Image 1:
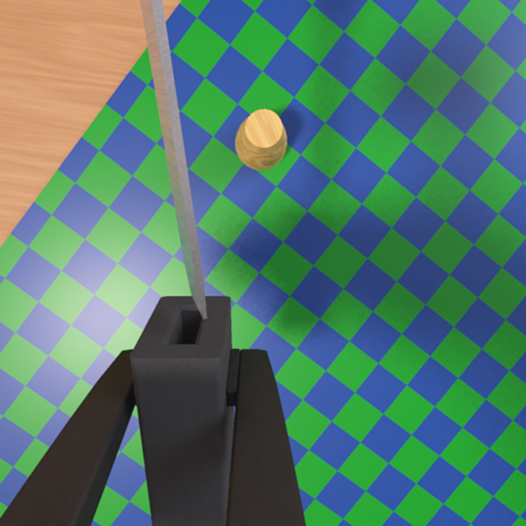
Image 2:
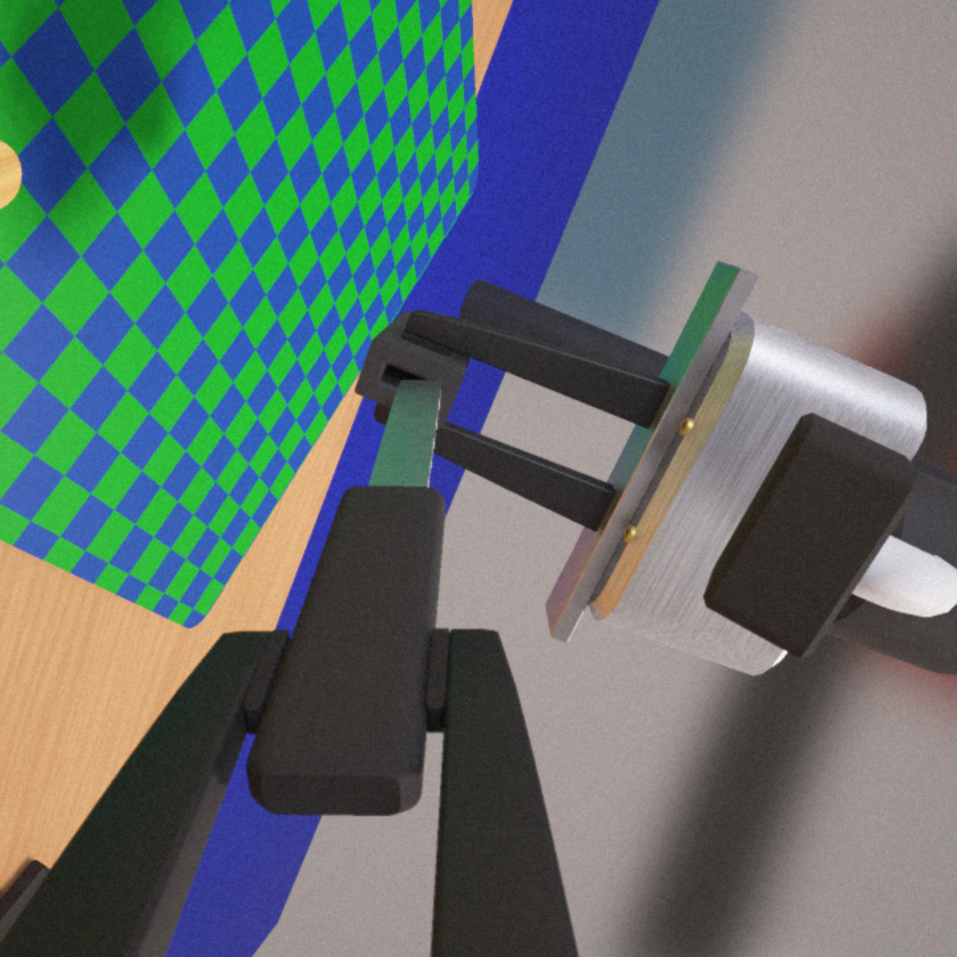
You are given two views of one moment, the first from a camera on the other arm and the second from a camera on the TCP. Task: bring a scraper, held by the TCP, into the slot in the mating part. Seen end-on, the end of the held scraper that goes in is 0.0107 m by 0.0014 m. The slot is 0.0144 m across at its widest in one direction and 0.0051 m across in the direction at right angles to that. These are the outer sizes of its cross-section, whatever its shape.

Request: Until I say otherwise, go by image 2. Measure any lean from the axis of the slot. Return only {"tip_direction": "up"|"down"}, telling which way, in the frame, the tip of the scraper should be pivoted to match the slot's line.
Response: {"tip_direction": "down"}
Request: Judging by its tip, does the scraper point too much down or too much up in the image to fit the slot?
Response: up
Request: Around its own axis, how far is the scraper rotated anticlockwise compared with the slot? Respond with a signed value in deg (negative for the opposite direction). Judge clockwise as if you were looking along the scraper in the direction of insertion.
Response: 21.1
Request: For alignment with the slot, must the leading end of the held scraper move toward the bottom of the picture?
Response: Yes
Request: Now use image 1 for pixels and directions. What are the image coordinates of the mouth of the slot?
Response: (186, 322)
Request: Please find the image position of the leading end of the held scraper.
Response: (198, 305)
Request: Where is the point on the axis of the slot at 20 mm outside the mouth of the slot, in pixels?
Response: (180, 227)
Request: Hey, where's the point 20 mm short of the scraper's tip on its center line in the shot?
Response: (182, 206)
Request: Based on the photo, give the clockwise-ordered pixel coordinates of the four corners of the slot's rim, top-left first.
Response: (180, 306), (204, 306), (194, 341), (166, 341)
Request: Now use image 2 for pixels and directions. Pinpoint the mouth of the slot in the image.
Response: (408, 383)
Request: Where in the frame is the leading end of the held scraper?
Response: (421, 381)
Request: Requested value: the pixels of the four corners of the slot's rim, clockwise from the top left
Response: (386, 364), (437, 385), (430, 402), (379, 381)
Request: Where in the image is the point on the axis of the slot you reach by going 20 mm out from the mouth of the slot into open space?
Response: (396, 402)
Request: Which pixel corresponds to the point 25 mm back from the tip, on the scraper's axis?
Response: (413, 416)
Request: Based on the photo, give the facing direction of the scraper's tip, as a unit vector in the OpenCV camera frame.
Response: [0.00, -0.43, 0.90]
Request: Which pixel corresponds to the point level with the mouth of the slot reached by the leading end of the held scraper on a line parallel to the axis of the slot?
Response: (423, 377)
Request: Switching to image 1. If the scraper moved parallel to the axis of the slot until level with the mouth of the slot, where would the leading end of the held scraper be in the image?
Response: (200, 330)
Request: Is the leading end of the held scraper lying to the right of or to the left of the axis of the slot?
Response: Right
